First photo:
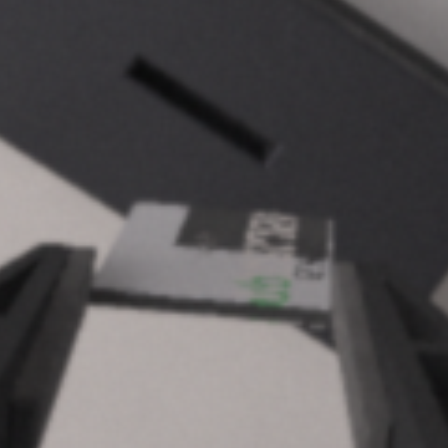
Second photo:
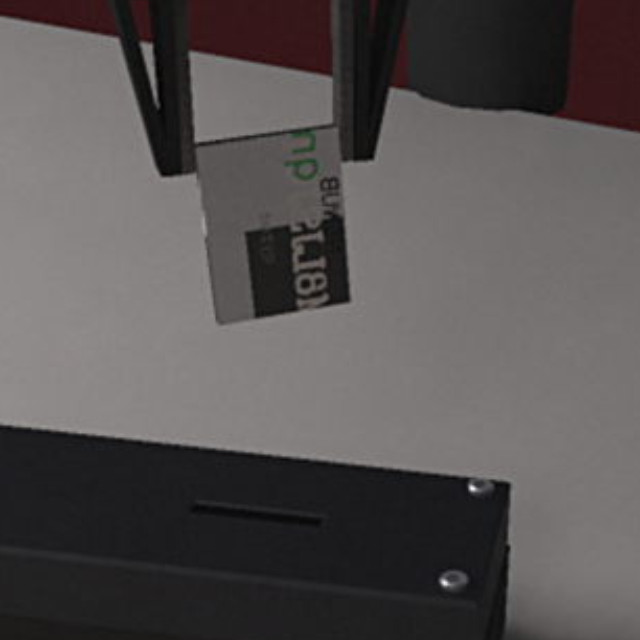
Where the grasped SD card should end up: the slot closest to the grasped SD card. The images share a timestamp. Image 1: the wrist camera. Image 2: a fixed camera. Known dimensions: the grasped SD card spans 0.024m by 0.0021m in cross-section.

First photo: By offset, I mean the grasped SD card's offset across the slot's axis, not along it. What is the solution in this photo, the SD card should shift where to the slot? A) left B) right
A

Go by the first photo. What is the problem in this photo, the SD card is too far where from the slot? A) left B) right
B

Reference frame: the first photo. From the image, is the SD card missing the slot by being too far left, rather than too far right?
No

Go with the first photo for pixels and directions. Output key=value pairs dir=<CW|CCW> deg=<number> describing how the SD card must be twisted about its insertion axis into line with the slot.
dir=CW deg=29

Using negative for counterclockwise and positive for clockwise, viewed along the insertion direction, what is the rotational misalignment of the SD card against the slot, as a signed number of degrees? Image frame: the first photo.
-29°

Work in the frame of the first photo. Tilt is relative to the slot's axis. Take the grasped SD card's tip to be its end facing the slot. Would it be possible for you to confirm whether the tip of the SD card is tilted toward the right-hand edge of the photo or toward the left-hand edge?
It is tilted toward the right-hand edge.

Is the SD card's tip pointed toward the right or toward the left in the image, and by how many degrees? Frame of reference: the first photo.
Toward the right, 3°

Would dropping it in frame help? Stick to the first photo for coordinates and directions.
No
